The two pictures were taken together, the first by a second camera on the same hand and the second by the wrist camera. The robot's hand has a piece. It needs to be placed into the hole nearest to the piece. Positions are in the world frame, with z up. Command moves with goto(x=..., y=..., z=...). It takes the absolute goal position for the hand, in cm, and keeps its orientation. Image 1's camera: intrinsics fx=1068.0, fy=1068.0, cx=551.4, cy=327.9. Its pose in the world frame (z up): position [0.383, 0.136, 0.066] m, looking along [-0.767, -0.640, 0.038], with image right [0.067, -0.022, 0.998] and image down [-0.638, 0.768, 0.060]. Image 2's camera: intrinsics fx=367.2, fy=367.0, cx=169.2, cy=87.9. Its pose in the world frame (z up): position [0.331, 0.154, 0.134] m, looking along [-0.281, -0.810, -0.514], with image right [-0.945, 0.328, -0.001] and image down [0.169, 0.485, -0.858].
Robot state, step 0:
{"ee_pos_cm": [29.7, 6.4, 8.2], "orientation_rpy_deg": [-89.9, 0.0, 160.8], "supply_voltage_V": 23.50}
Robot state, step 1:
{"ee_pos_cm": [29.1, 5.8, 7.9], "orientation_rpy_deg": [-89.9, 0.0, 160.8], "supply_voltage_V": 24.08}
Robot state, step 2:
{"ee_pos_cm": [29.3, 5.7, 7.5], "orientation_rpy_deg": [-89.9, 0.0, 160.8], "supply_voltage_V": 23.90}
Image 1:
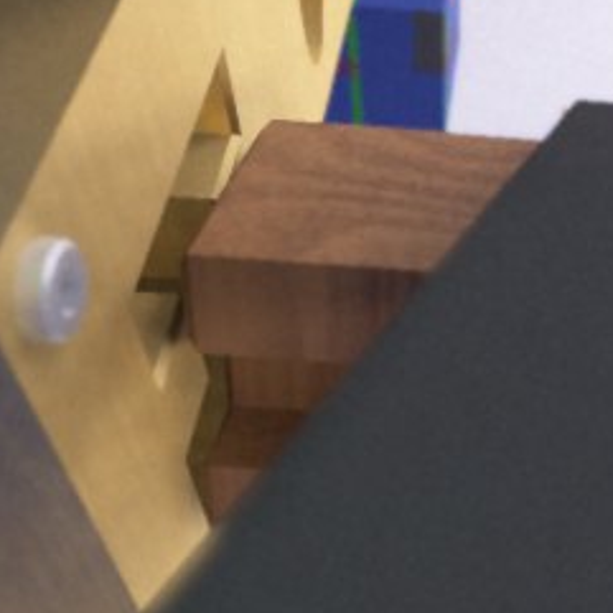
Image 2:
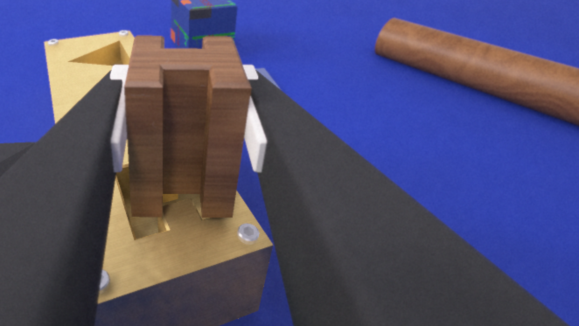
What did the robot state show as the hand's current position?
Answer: [29.3, 5.7, 7.5]

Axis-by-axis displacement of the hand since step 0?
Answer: [-0.4, -0.7, -0.7]

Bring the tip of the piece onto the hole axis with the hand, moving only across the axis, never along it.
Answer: goto(x=29.7, y=5.7, z=7.5)

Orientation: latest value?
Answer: [-89.9, 0.0, 160.8]

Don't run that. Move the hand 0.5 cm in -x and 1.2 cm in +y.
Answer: goto(x=28.8, y=6.9, z=7.5)
